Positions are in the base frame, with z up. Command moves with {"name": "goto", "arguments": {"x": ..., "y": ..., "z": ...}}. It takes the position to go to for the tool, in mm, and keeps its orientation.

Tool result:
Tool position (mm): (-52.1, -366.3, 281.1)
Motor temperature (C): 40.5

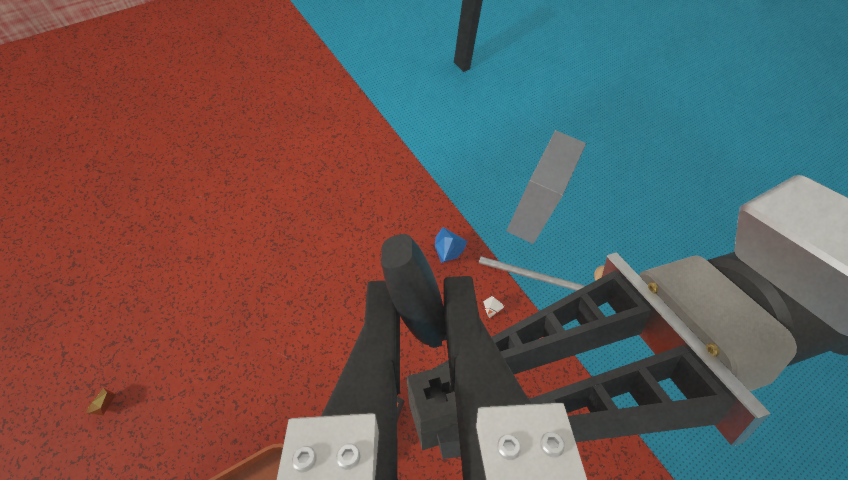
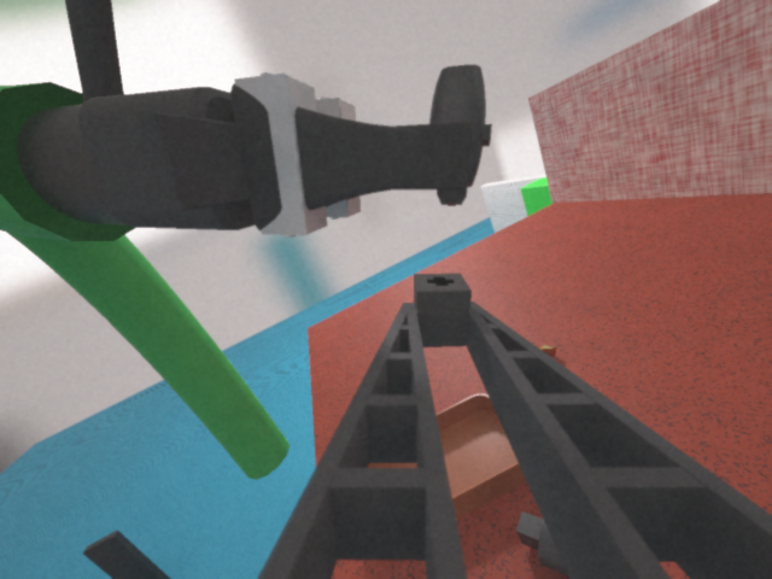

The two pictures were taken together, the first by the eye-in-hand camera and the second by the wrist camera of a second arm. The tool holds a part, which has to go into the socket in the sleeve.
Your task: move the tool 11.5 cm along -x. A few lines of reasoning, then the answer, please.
Now at (-52.1, -366.3, 281.1)
Move by (-115.0, 0.0, 0.0)
x: -52.1 - 115.0 = -167.1
y: -366.3 + 0.0 = -366.3
z: 281.1 + 0.0 = 281.1
Answer: {"name": "goto", "arguments": {"x": -167.1, "y": -366.3, "z": 281.1}}

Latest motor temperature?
40.5 C
